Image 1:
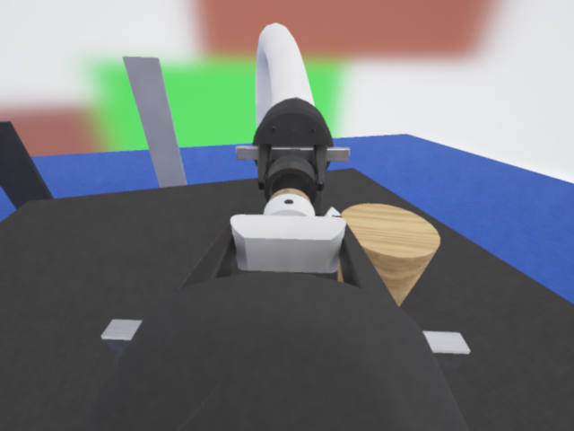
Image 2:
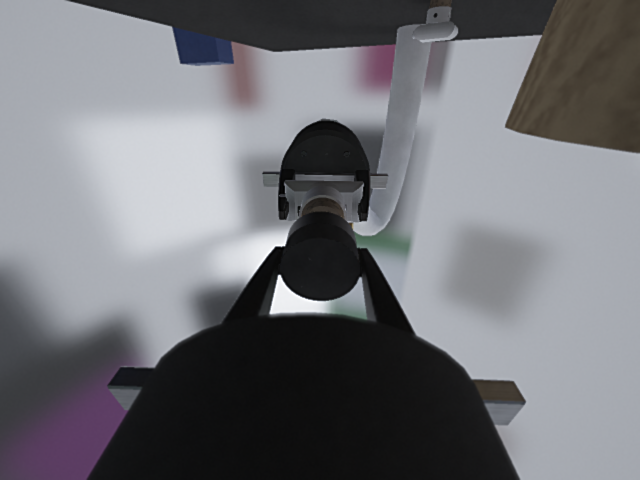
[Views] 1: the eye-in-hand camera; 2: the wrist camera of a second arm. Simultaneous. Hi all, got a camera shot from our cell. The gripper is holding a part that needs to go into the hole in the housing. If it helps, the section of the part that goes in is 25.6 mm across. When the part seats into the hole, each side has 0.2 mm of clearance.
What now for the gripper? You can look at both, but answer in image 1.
It's lined up and straight, so push it straight in.
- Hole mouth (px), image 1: x=290, y=192
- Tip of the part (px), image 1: x=289, y=206
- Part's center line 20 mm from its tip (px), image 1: x=288, y=226
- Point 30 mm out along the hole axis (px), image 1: x=289, y=218
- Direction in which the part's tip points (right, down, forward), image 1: [0.04, -0.55, 0.83]
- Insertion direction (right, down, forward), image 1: [0.04, -0.55, 0.83]
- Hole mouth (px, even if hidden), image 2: x=321, y=242
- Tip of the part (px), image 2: x=322, y=225
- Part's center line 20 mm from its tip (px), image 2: x=323, y=210
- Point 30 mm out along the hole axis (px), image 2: x=322, y=215
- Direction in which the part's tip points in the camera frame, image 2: [-0.03, 0.53, -0.85]
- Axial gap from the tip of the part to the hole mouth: 17.4 mm
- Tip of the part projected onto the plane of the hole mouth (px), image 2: x=321, y=242
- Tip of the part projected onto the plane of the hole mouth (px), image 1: x=290, y=192

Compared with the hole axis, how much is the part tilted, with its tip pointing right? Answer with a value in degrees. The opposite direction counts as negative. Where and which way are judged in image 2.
0
